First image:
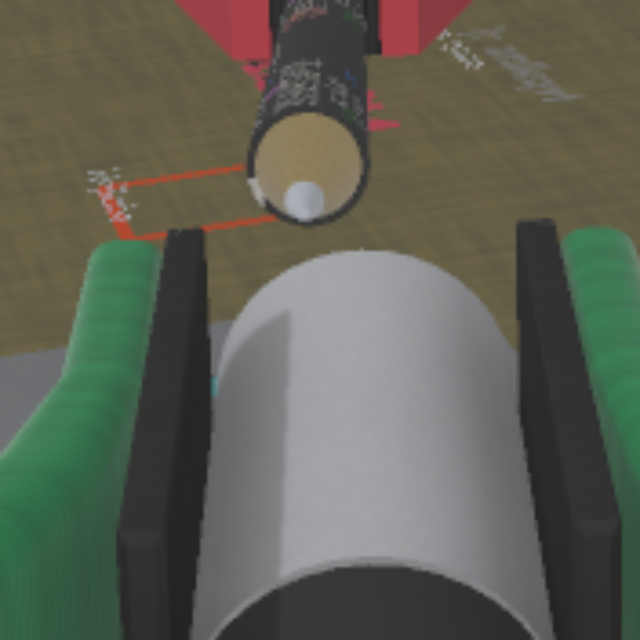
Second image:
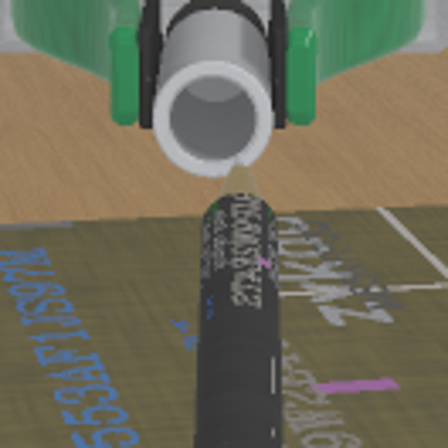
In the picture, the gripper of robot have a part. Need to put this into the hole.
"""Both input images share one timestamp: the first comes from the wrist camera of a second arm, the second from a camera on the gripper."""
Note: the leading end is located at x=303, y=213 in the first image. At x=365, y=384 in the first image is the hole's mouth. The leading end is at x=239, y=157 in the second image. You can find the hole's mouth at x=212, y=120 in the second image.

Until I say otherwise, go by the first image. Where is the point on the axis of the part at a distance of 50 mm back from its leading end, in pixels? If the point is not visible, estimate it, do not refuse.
x=314, y=106
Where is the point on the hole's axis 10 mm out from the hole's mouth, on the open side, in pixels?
x=363, y=316
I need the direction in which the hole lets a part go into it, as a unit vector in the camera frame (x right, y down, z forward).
[0.01, 0.32, -0.95]
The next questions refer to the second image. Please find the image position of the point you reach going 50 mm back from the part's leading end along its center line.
x=239, y=357
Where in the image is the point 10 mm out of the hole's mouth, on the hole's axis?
x=211, y=139
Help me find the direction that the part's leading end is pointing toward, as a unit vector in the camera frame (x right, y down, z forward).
[0.00, -0.50, 0.87]
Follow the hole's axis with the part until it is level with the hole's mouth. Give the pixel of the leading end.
x=239, y=111
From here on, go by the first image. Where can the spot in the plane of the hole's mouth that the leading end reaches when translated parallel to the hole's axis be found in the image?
x=298, y=363
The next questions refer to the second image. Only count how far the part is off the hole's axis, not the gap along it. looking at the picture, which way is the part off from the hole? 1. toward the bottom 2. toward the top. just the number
2
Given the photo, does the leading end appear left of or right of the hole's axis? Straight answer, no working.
right
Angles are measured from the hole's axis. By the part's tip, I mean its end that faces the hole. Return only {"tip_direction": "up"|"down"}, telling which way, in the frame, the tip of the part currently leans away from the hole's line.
{"tip_direction": "up"}
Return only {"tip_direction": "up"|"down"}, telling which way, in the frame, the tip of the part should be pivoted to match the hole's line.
{"tip_direction": "down"}
